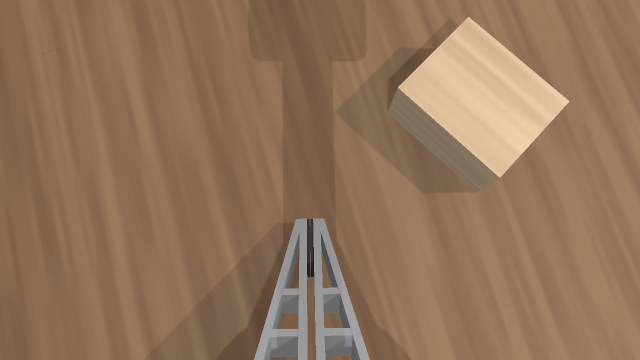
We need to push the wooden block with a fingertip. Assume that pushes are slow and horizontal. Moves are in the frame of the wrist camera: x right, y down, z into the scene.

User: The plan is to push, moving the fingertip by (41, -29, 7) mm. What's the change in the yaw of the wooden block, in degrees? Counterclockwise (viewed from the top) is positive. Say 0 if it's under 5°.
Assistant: 0

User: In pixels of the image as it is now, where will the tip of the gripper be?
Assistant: (441, 132)
